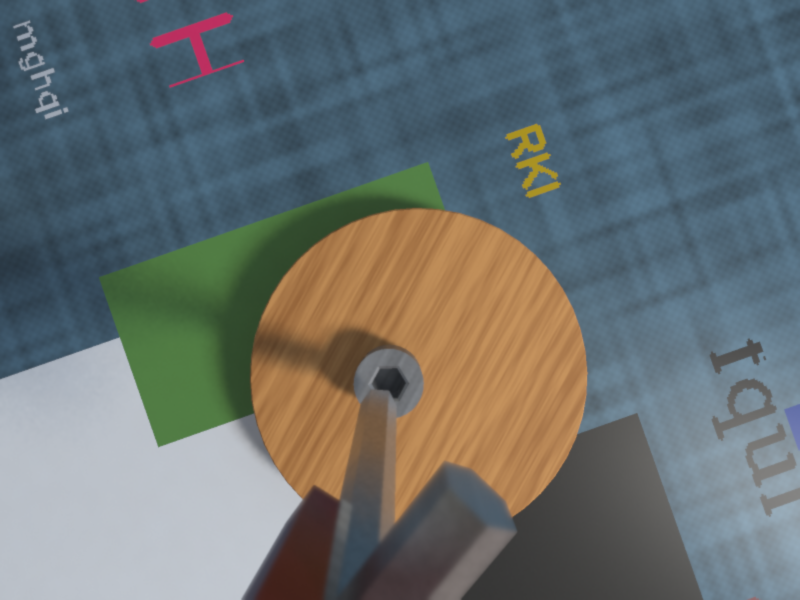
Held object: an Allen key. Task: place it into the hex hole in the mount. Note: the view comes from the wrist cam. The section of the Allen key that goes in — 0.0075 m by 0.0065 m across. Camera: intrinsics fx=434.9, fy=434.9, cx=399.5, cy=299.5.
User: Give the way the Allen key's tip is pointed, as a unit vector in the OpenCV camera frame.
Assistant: [0.00, -0.17, 0.99]
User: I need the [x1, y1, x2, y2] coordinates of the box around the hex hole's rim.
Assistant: [372, 368, 405, 399]
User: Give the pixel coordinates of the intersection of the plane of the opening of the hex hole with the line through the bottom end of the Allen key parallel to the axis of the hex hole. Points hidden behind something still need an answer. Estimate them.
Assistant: (380, 396)
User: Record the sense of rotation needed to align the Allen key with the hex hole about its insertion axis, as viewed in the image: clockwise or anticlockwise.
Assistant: anticlockwise
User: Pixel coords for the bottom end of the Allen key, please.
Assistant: (378, 403)
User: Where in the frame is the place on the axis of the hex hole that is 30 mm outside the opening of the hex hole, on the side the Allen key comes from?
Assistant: (384, 420)
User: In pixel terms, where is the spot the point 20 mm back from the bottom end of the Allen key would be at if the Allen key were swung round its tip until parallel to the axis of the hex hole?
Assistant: (373, 433)
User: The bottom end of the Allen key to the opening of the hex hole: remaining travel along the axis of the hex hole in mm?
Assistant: Hard to tell when looking along the axis: roughly 0 to 11 mm. A side view would settle it.
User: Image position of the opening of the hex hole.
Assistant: (388, 383)
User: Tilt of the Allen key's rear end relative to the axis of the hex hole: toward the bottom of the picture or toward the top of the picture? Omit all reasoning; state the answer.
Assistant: down
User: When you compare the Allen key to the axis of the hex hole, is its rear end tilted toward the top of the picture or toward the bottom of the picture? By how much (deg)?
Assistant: 10° down
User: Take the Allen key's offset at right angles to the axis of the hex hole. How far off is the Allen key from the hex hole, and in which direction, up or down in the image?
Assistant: 3 mm down
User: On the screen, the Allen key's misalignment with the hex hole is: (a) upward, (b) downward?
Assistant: (b) downward
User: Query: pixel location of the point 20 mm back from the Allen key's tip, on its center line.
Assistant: (372, 454)
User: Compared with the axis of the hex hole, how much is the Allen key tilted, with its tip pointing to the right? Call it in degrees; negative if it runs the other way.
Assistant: 0
